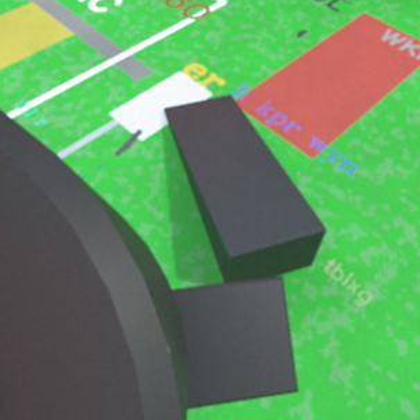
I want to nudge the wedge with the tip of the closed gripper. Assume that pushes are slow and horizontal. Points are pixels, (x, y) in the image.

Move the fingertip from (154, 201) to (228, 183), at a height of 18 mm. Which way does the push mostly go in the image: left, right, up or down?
right

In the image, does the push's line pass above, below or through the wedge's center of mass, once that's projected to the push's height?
Through it

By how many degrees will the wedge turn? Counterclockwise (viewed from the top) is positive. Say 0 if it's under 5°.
0
